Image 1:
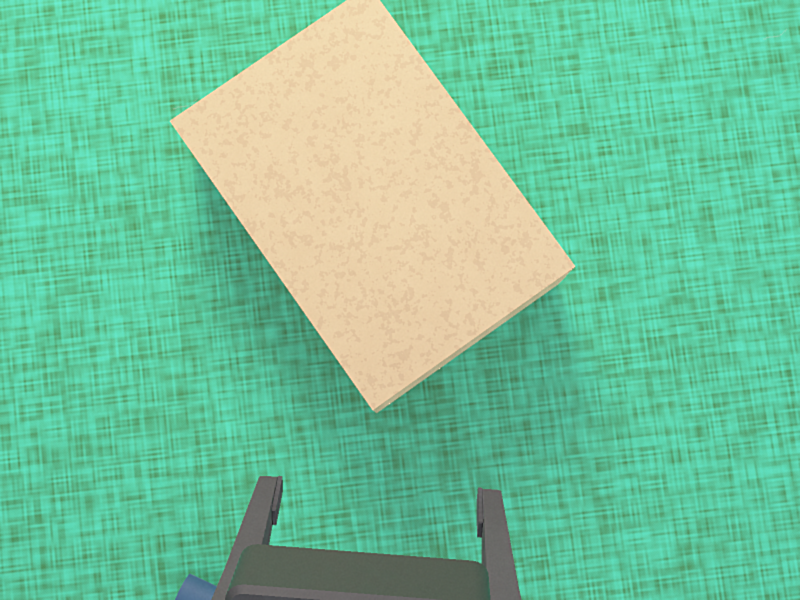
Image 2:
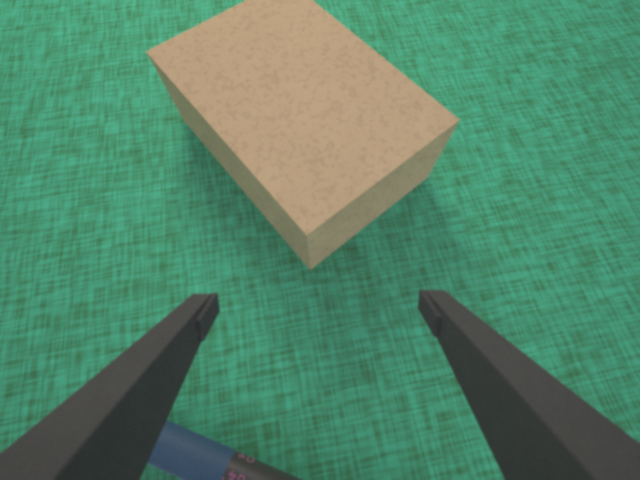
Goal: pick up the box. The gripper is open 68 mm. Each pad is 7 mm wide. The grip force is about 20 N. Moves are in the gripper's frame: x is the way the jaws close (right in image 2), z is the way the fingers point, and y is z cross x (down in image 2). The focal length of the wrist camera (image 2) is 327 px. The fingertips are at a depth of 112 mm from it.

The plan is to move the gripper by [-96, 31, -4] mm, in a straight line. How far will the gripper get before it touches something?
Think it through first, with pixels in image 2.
Path of the gripper's tip: [318, 300] to [54, 386]
Height above the table: 57 mm to 40 mm
Nothing is in the way.
Answer: All the way
